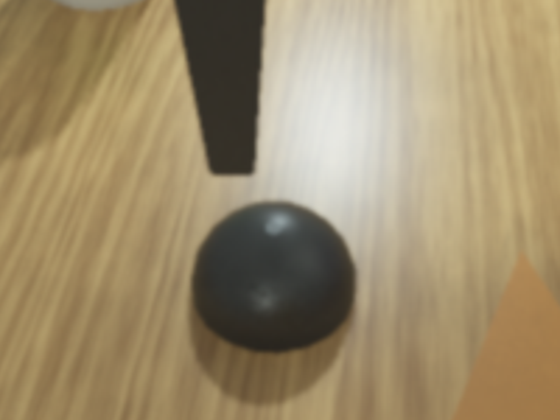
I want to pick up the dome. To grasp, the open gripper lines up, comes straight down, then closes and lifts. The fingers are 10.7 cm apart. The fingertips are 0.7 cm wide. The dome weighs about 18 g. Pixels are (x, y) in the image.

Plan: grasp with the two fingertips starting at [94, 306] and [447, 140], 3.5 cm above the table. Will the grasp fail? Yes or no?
Yes
